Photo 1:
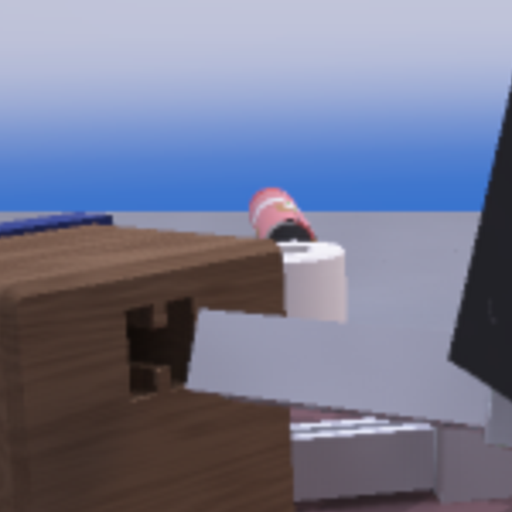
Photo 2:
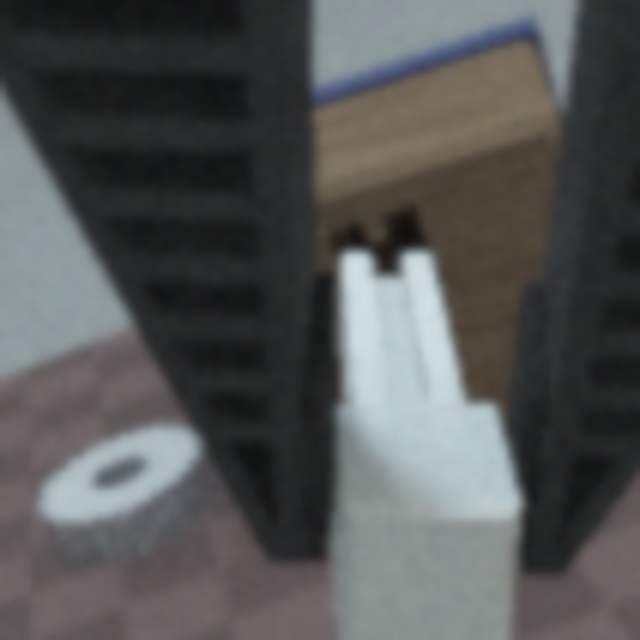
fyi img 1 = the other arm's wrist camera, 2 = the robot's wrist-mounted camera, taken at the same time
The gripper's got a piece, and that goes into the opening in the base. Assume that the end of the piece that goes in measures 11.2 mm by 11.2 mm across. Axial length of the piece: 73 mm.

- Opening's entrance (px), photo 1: [162, 348]
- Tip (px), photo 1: [217, 355]
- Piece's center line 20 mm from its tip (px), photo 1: [329, 368]
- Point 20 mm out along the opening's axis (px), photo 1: [263, 362]
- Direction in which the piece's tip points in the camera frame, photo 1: [-0.81, -0.12, 0.57]
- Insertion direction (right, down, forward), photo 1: [-0.77, -0.14, 0.62]
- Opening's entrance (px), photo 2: [384, 262]
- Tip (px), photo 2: [384, 293]
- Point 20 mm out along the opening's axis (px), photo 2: [383, 320]
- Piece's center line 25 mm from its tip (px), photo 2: [395, 370]
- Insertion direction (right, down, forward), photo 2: [0.05, -0.50, 0.86]
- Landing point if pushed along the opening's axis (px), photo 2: [384, 262]
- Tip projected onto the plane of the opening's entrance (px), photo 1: [162, 347]

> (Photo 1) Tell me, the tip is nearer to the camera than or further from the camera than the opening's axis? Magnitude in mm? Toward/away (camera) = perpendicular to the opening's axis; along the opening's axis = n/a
0.0 mm

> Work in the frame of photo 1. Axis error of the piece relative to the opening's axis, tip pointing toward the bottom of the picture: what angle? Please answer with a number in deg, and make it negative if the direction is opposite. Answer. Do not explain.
1

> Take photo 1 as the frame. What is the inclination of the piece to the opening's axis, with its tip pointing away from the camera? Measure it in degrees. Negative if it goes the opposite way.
-3

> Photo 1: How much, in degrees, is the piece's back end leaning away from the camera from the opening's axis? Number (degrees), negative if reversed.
3

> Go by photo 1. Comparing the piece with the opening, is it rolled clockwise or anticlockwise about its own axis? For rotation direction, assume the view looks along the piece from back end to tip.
Clockwise

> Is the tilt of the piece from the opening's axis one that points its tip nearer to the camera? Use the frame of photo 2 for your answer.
No

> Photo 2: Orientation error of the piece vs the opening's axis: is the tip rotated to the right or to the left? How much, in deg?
3 deg left
